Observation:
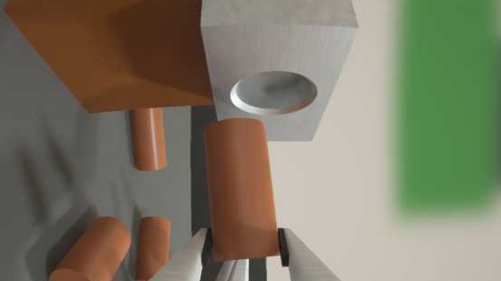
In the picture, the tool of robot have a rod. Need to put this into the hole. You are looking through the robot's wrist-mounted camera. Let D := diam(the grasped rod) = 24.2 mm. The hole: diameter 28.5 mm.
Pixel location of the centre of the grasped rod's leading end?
(234, 130)
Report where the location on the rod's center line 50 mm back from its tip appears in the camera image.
(247, 258)
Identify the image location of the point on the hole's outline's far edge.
(272, 113)
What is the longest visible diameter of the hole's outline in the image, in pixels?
76 px
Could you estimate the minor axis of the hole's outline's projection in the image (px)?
38 px
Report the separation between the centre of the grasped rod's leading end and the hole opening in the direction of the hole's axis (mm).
8 mm
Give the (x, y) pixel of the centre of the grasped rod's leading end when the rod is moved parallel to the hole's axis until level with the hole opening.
(234, 111)
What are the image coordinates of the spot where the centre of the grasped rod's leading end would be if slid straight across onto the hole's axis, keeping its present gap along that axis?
(275, 115)
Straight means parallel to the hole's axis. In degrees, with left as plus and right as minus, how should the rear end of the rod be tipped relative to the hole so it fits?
+4°
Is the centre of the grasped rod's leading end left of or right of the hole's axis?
Left
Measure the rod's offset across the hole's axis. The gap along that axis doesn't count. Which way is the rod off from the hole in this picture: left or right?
left
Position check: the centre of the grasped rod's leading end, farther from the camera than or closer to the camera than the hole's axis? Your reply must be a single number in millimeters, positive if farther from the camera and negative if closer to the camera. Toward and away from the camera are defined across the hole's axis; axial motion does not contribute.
11
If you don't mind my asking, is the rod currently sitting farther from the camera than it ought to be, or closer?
farther
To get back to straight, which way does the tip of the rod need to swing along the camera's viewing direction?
Away from the camera
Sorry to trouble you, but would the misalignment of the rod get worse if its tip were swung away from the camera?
No
